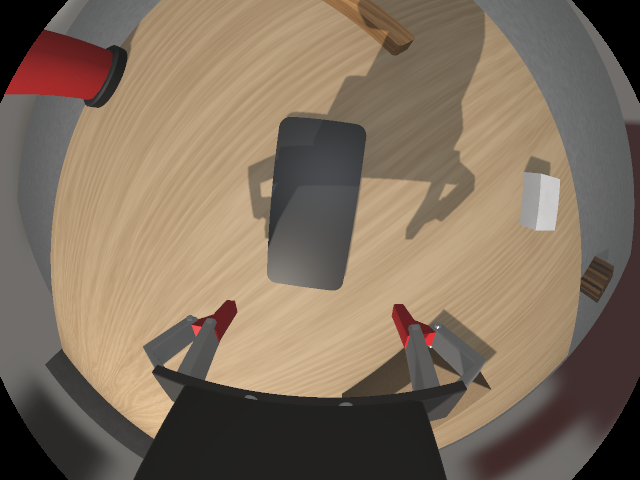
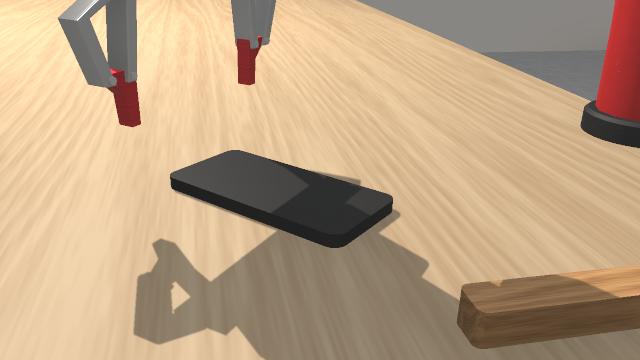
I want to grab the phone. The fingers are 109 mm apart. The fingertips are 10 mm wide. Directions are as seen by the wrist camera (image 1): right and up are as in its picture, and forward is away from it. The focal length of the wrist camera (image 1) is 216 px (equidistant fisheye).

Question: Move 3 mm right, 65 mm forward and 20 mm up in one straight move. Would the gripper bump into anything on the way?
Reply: Yes
